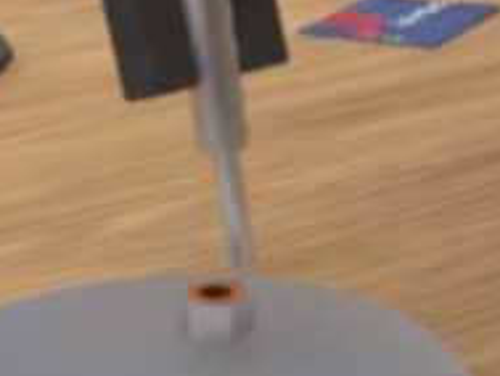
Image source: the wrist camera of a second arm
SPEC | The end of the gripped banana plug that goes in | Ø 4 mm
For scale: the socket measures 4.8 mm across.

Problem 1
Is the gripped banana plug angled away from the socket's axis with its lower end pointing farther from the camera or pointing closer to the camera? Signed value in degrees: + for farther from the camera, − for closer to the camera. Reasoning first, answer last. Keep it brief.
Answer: Lower end at [242, 264]
30 mm back along its center line: [211, 61]
If it were straight, that would be at [240, 58]
The difference has a component of 1.0 px closer to the camera
At about 1.93 px/mm, that's 1.0 / 1.93 = 0.5 mm
Its top leans asin(0.5 / 30) = 1° that way, so its lower end points farther from the camera
Answer: +1
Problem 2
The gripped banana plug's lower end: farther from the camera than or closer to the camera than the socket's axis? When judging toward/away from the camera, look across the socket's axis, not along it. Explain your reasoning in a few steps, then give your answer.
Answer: Lower end at [242, 264], socket at [215, 292]
Gap along the axis ≈ 0.6 mm
Pushed straight in, it lands at [242, 267]
Its miss has a component of 24.3 px farther from the camera
Scale that way ≈ 2.81 px/mm
Offset = 24.3 / 2.81 = 8.6 mm
Answer: farther
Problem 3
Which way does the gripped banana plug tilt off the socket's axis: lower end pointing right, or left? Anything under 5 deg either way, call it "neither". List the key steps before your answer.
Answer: Lower end at [242, 264]
30 mm back along its center line: [211, 61]
If it were straight, that would be at [240, 58]
The difference has a component of 29.5 px left
At about 7.43 px/mm, that's 29.5 / 7.43 = 4.0 mm
Its top leans asin(4.0 / 30) = 8° that way, so its lower end points right
Answer: right
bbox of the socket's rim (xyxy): [197, 285, 232, 299]
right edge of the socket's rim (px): [232, 292]
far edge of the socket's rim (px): [215, 285]
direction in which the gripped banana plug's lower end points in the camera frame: [0.17, 0.92, 0.35]
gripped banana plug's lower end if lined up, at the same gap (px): [215, 288]
